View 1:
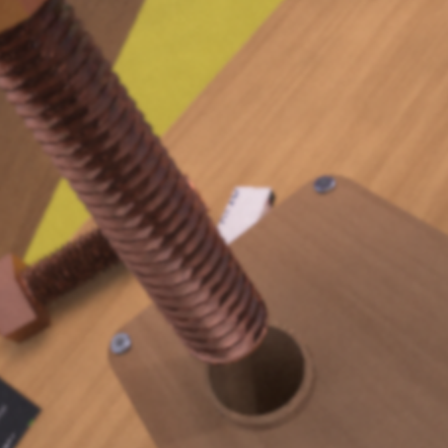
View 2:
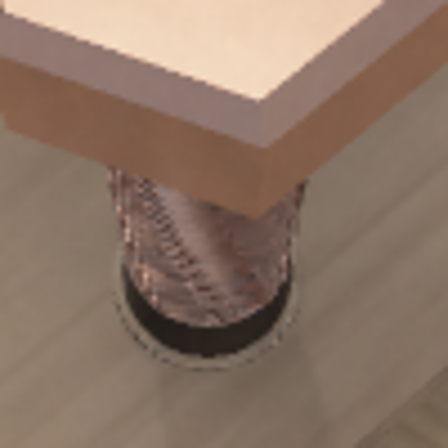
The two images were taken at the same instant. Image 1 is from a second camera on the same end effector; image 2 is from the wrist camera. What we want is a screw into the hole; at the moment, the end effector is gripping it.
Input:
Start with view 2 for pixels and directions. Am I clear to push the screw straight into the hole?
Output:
Yes. It's lined up and straight, so push it straight in.
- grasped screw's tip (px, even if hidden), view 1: [225, 324]
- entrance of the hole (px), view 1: [254, 368]
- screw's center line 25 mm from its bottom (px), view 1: [169, 243]
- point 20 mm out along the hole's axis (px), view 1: [213, 307]
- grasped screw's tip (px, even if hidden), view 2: [207, 246]
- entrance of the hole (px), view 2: [207, 271]
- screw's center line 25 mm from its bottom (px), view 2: [207, 194]
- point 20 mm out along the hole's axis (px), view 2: [207, 235]
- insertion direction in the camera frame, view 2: [0.01, 0.33, 0.94]
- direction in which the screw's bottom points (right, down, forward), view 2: [0.01, 0.33, 0.94]
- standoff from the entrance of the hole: 14.4 mm
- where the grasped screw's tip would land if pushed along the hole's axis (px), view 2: [206, 271]
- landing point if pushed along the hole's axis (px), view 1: [255, 367]
